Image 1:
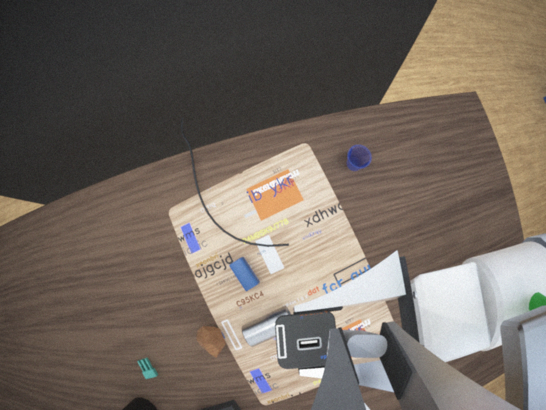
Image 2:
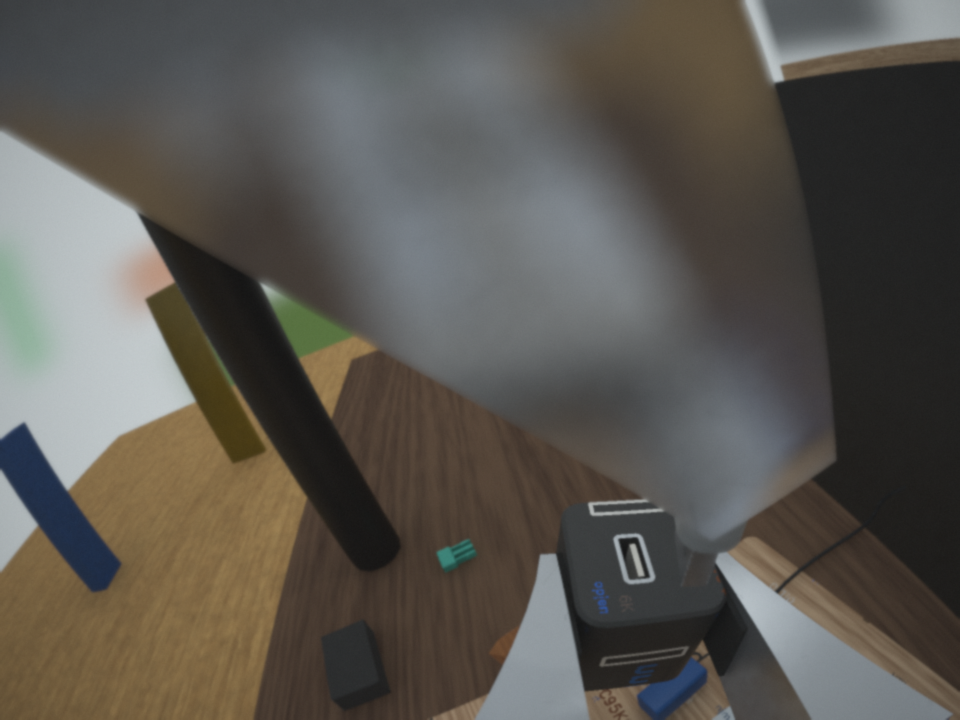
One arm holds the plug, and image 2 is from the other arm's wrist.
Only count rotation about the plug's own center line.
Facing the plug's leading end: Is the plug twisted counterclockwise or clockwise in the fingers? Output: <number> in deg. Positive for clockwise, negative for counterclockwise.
-8

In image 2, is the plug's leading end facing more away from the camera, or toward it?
away
